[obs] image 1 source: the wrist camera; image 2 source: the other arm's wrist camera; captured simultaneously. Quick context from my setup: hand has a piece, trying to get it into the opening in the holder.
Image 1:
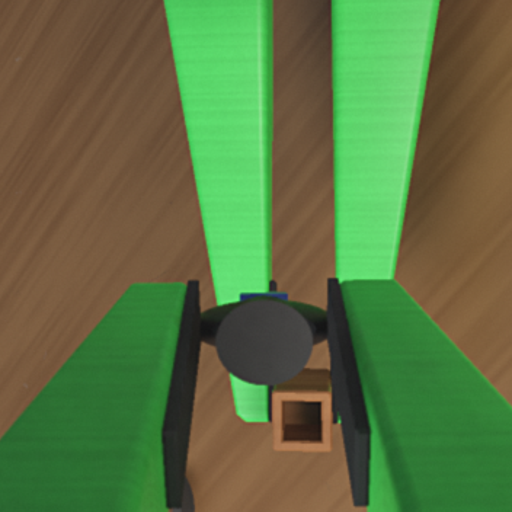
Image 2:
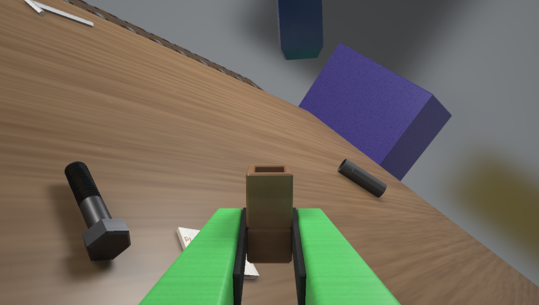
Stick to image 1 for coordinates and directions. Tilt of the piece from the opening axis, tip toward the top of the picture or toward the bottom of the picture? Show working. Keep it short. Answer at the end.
Tip at (263, 313)
50 mm back along its center line: (264, 335)
If it were straight, that would be at (231, 374)
The difference has a component of 38.6 px toward the top of the picture
At about 9.5 px/mm, that's 38.6 / 9.5 = 4.1 mm
Its rear end leans asin(4.1 / 50) = 5° that way, so its tip points toward the bottom of the picture
Final answer: down
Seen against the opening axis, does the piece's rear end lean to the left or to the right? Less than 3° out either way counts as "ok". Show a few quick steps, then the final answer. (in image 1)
Tip at (263, 313)
50 mm back along its center line: (264, 335)
If it were straight, that would be at (231, 374)
The difference has a component of 32.2 px to the right
At about 9.36 px/mm, that's 32.2 / 9.36 = 3.4 mm
Its rear end leans asin(3.4 / 50) = 4° that way, so its tip points to the left
Final answer: right
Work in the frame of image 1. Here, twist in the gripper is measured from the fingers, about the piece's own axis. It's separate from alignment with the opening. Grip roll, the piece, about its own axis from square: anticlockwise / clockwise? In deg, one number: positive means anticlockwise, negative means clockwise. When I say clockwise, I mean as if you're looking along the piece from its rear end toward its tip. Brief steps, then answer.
Across its tip, its midline runs from (247, 313) to (279, 313)
Square in the fingers, that would run from (247, 313) to (279, 313)
So it's rolled about 0°
Final answer: 0
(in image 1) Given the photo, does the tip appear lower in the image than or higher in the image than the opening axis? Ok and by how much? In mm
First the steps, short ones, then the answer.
Tip at (263, 313), opening at (302, 421)
Gap along the axis ≈ 25.8 mm
Pushed straight in, it lands at (272, 297)
Its miss has a component of 123.9 px toward the top of the picture
Scale that way ≈ 5.13 px/mm
Offset = 123.9 / 5.13 = 24.2 mm
Final answer: higher, 24.2 mm
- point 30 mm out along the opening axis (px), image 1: (298, 470)
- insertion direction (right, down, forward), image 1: [0.09, 0.05, 0.99]
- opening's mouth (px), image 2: (269, 168)
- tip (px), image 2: (300, 59)
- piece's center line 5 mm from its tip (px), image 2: (299, 30)
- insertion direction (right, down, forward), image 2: [0.00, 0.99, 0.17]
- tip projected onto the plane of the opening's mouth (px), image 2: (298, 195)
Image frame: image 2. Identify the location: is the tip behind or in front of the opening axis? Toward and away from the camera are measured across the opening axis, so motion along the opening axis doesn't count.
in front
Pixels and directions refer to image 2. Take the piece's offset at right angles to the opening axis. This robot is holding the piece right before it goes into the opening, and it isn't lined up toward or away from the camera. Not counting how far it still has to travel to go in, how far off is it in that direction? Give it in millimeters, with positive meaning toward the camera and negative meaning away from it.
+24.0 mm
